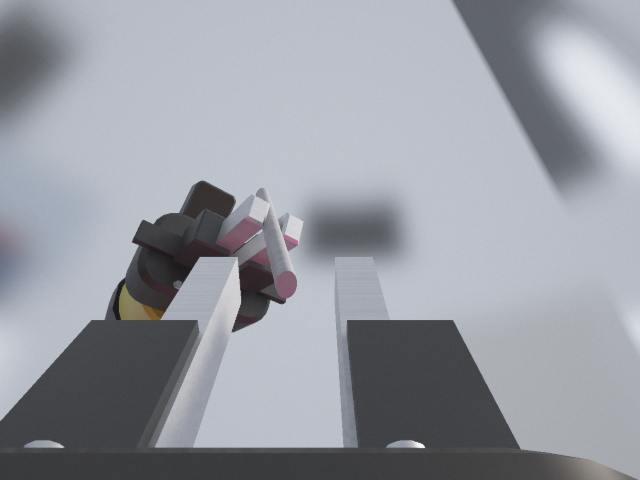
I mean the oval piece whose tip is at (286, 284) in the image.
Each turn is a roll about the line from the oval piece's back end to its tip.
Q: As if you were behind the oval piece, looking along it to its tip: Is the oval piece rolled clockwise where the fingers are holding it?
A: Yes
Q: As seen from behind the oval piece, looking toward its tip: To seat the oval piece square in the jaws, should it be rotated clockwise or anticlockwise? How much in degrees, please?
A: Anticlockwise, 31 degrees
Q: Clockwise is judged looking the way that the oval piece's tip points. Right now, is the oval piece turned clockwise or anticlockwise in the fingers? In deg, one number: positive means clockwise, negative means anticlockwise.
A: 31
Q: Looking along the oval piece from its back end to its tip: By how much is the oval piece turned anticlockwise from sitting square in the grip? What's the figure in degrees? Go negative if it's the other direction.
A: -31
